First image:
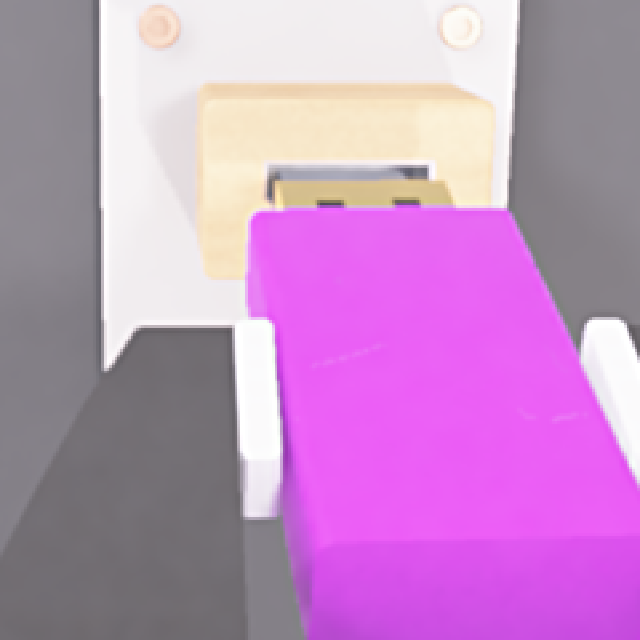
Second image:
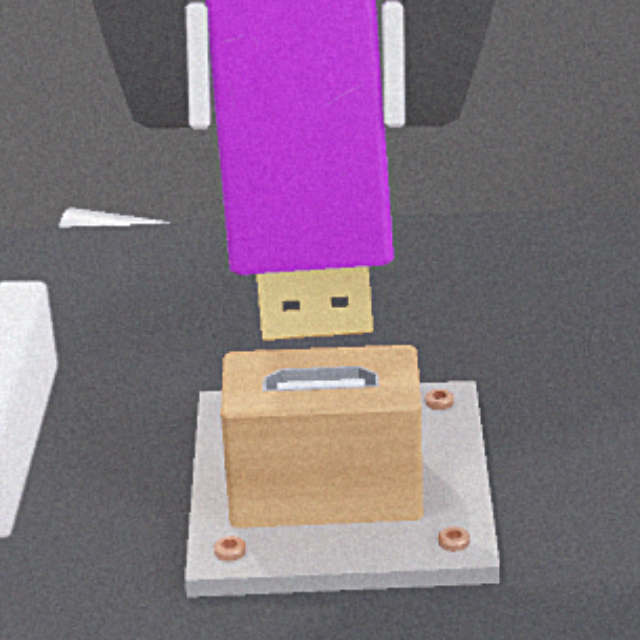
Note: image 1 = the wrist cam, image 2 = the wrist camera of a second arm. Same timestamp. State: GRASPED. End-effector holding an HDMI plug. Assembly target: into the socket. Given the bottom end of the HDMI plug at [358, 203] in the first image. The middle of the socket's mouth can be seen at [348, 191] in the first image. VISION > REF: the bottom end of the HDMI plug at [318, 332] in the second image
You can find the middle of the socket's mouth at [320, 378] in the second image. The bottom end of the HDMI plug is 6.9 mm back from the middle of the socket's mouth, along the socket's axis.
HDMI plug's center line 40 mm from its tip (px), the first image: [451, 496]
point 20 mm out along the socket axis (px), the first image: [380, 232]
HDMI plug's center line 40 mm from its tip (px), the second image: [292, 16]
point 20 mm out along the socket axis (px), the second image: [313, 242]
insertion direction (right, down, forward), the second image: [0.00, 0.84, 0.54]
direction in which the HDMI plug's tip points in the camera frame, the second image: [0.06, 0.97, 0.25]
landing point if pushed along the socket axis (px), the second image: [320, 378]
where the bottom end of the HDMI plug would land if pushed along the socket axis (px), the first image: [348, 191]
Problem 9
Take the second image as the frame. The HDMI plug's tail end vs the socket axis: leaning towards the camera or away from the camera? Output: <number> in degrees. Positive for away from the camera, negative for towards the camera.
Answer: 18
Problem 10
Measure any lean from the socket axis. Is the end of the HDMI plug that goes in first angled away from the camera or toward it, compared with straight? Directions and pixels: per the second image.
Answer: toward
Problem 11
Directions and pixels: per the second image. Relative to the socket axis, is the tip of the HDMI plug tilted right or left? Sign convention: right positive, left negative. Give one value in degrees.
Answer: 2
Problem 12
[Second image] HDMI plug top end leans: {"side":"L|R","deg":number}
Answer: {"side":"L","deg":2}
